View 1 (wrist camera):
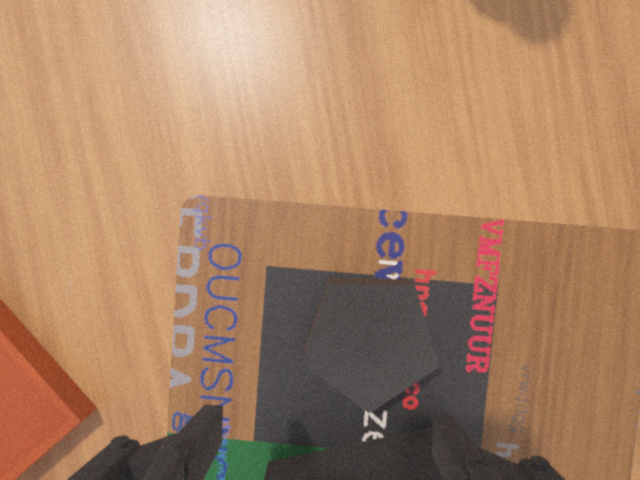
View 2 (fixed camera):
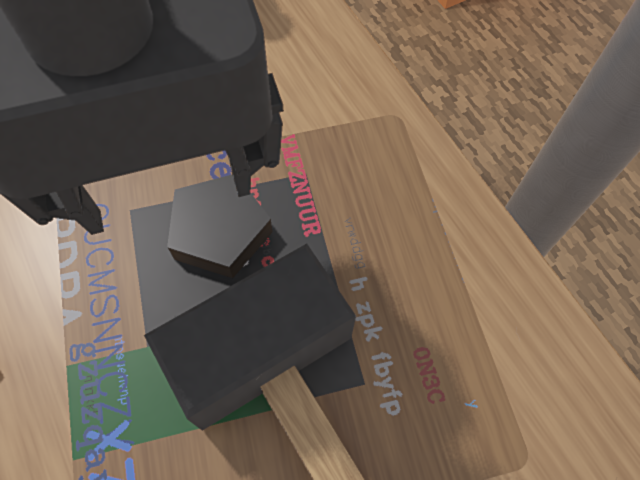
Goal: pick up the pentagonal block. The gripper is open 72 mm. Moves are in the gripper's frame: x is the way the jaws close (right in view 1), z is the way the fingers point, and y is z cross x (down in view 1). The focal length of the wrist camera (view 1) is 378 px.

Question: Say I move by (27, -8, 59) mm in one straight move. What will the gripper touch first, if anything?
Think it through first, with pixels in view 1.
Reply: Path of the gripper's tip: (326, 429) to (383, 351)
Height above the table: 73 mm to 14 mm
After 60 mm, a finger hits the pentagonal block at (304, 353).
Answer: The pentagonal block
